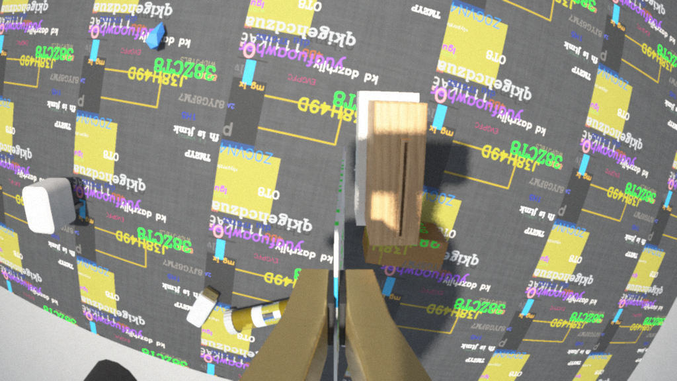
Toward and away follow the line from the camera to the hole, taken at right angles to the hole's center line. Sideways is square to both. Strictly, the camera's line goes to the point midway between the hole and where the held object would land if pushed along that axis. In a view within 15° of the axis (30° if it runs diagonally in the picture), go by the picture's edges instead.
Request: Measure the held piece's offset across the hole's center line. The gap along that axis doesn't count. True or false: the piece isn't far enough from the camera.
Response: True

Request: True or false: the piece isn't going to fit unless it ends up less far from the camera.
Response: False

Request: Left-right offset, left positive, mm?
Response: 31 mm

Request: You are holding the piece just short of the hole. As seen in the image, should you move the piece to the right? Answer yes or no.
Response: Yes

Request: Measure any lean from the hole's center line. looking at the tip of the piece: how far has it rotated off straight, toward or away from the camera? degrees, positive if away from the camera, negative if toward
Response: -3°

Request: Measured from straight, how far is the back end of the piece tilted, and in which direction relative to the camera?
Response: 3°, away from the camera

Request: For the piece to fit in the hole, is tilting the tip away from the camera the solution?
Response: Yes

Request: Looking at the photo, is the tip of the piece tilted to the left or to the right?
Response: To the right.

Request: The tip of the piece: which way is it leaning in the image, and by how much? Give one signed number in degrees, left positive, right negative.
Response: -3°

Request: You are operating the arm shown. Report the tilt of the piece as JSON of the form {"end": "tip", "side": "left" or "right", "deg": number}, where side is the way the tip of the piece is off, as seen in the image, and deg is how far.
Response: {"end": "tip", "side": "right", "deg": 3}
